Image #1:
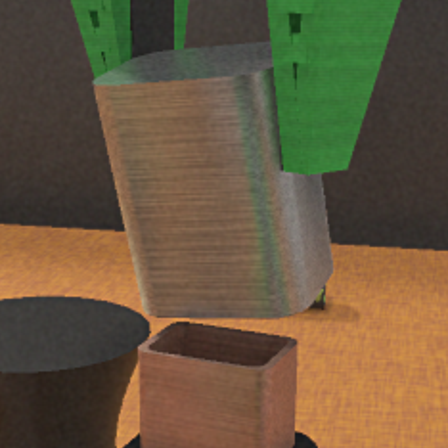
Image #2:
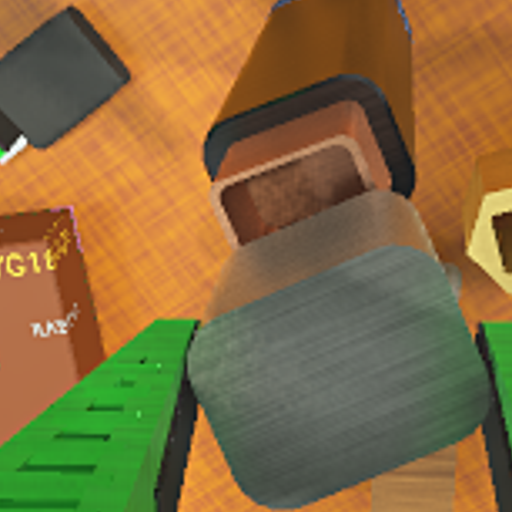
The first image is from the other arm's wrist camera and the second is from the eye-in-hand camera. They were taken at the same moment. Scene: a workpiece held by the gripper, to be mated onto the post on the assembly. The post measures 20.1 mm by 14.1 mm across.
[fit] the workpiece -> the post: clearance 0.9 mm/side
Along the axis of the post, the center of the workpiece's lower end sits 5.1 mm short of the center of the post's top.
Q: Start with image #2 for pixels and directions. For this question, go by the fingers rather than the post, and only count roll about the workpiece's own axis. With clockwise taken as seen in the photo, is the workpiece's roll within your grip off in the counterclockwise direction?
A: Yes
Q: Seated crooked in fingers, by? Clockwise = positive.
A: -24°
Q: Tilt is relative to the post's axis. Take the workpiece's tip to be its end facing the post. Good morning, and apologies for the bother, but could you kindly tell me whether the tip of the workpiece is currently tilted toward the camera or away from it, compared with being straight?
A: Away
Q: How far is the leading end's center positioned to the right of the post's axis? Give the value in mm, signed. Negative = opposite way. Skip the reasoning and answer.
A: +6
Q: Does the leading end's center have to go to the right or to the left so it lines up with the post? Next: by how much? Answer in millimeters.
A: 6 mm left
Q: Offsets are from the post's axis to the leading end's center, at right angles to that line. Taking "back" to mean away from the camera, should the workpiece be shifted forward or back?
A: forward
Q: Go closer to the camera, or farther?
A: Closer.
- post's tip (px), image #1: [219, 344]
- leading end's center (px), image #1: [239, 289]
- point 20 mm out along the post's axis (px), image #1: [219, 205]
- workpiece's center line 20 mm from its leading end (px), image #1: [216, 160]
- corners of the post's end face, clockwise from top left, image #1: [132, 350], [176, 320], [302, 338], [267, 372]
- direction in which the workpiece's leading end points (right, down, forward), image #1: [0.14, 0.88, 0.45]
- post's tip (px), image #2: [299, 209]
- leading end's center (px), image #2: [336, 294]
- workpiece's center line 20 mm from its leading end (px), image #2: [338, 339]
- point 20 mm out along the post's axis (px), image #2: [284, 274]
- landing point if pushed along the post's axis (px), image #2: [338, 277]
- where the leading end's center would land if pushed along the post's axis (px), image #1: [238, 321]
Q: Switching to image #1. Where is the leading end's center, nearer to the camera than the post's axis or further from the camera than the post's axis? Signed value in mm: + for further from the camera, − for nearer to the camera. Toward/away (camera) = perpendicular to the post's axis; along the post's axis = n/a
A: +10
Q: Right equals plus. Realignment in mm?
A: -3 mm
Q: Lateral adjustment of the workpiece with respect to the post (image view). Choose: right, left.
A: Left
